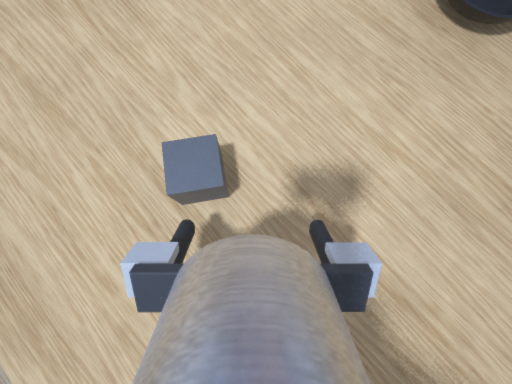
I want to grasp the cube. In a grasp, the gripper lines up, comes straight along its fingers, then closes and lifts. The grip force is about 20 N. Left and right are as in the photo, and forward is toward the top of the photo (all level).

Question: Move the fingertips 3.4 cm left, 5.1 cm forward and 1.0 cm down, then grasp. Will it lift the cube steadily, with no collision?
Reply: Yes

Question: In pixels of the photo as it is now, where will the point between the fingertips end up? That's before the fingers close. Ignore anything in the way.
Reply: (198, 148)

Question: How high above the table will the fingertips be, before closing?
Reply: 2.6 cm
